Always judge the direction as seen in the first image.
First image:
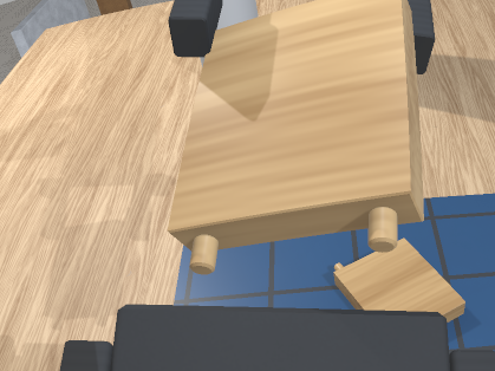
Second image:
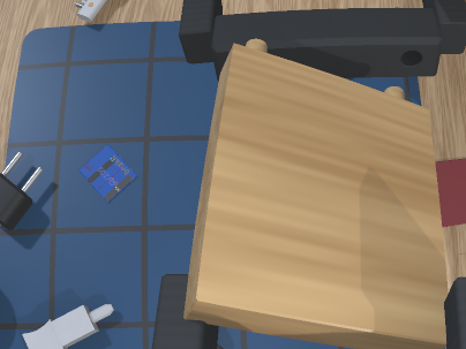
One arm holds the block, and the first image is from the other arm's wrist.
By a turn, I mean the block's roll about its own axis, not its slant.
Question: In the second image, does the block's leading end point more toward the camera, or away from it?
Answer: Away
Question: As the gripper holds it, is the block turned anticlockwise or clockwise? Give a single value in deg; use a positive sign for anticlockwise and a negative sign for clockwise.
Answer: +25
